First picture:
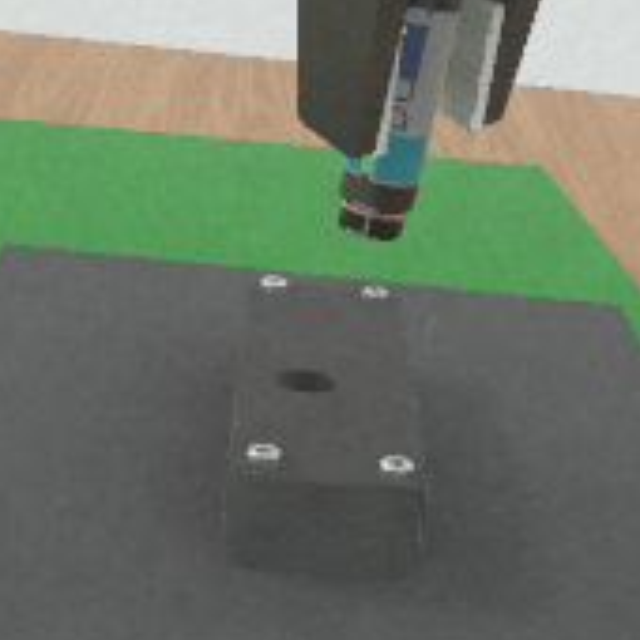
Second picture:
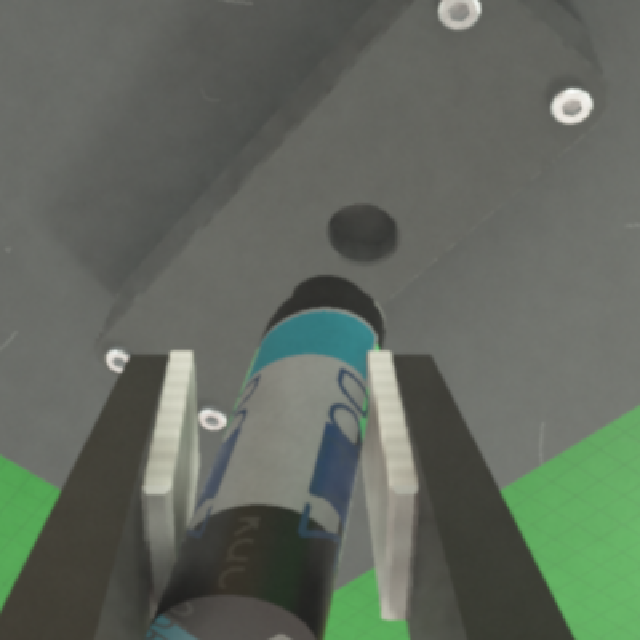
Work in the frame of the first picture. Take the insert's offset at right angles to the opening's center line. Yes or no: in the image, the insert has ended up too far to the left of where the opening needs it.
No
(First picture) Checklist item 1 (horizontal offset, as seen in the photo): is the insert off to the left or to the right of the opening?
Right
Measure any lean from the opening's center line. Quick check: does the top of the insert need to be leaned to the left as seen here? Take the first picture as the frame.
Yes.
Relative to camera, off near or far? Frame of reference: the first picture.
Near
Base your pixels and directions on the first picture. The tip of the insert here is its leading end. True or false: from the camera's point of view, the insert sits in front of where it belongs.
True
